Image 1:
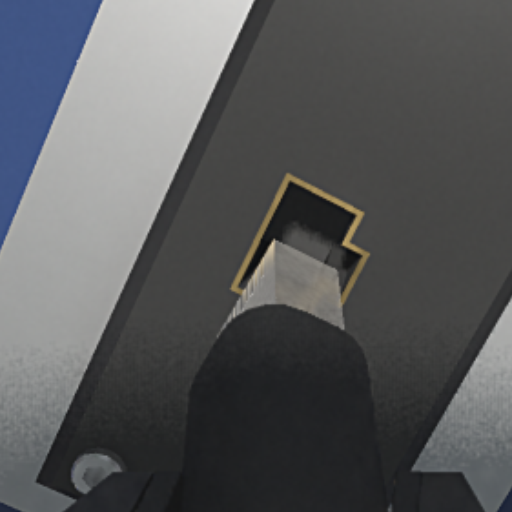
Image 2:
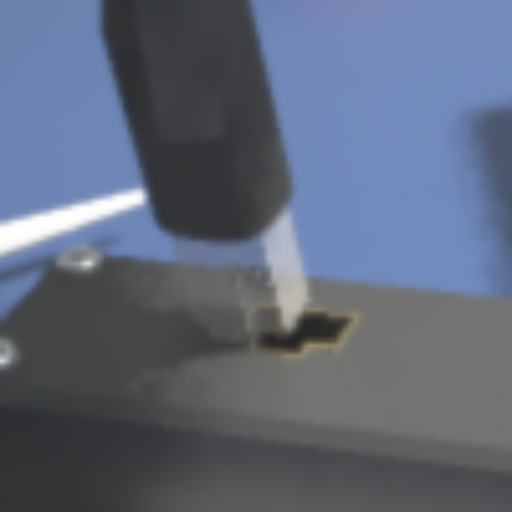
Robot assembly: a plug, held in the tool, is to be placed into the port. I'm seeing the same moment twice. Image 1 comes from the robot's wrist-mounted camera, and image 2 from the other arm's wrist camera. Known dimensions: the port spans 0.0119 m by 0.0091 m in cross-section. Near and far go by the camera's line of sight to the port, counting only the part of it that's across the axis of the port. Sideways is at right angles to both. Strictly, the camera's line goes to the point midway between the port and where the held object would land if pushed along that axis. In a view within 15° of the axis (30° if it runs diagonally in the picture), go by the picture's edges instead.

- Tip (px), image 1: (276, 302)
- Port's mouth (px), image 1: (296, 251)
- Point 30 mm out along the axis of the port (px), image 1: (242, 380)
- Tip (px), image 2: (252, 312)
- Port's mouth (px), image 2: (295, 326)
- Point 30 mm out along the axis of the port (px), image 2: (269, 80)
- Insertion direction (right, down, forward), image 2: [0.06, 0.82, 0.57]
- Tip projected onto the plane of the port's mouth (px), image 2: (253, 323)
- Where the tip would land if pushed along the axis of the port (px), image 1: (278, 297)
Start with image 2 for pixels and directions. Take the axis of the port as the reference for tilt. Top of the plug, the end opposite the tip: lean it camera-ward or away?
Away
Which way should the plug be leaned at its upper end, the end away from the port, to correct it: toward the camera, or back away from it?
Back away from it
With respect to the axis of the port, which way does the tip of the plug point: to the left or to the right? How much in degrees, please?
Right, 5.9°
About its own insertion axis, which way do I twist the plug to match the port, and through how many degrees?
Counterclockwise, through 3.5 degrees.
